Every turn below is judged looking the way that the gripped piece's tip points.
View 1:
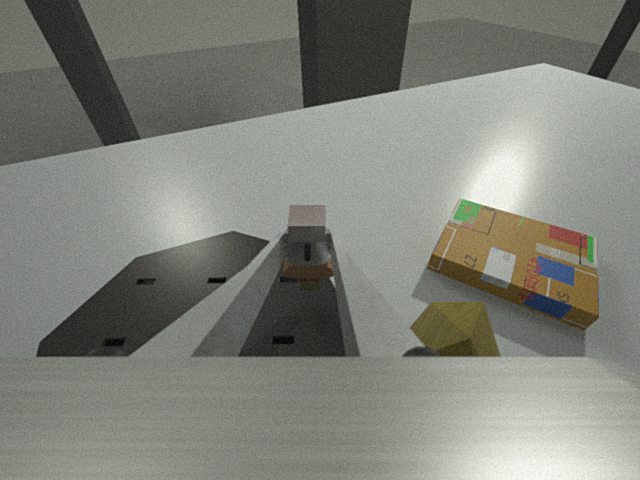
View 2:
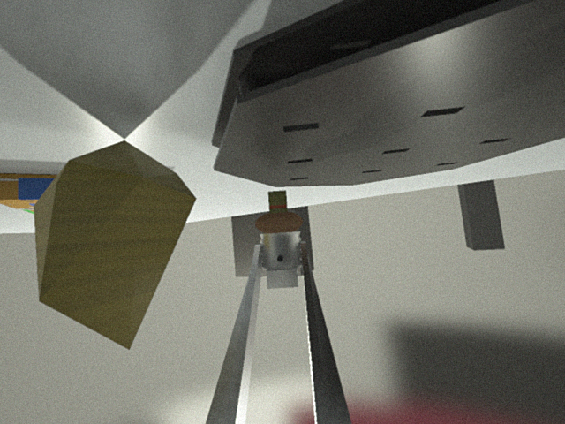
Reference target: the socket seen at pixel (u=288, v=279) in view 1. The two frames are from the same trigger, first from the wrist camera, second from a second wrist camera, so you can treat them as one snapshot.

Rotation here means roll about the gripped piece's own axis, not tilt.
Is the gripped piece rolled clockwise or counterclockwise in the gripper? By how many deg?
0°
